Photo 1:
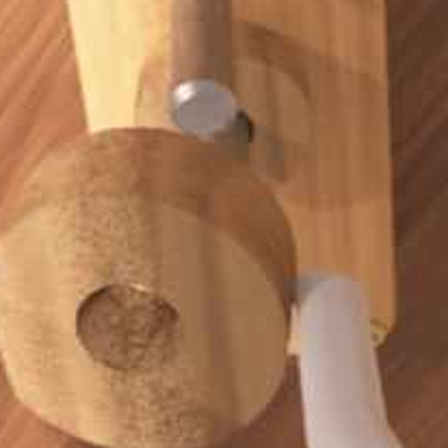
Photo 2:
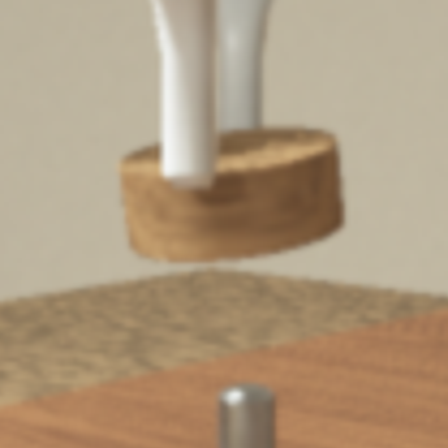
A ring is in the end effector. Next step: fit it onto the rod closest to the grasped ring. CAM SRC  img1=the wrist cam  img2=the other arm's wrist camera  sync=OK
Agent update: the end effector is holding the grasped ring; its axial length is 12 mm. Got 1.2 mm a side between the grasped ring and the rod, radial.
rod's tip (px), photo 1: [202, 114]
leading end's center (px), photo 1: [152, 250]
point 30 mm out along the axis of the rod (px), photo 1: [202, 286]
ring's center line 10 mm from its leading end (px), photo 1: [134, 313]
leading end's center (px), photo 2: [237, 232]
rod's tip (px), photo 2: [246, 388]
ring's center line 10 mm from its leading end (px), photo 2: [229, 166]
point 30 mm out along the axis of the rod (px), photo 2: [244, 192]
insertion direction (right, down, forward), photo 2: [-0.01, 0.96, 0.26]
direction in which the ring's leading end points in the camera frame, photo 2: [0.08, 0.91, 0.40]
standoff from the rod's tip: 2.47 cm
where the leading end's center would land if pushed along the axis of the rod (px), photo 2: [239, 396]
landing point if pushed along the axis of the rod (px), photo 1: [160, 114]
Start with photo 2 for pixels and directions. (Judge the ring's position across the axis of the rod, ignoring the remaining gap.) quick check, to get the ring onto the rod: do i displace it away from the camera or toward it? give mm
away from the camera, 5.4 mm
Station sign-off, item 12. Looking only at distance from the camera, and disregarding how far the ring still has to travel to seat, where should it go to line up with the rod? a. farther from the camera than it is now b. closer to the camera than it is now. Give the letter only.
a
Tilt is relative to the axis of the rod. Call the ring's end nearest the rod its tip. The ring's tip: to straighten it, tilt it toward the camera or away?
Toward, by 8°.
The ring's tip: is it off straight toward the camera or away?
Away, by 8°.
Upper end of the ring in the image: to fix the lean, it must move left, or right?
right
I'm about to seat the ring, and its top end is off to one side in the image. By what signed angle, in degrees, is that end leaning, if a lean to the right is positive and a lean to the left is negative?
-6°
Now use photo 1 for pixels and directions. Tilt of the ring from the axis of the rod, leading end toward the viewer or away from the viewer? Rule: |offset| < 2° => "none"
away
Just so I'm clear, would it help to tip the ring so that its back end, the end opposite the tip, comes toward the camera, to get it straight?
No
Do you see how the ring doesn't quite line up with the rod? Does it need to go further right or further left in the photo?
It needs to go further right.
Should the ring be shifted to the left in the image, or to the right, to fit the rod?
It should be shifted to the right.
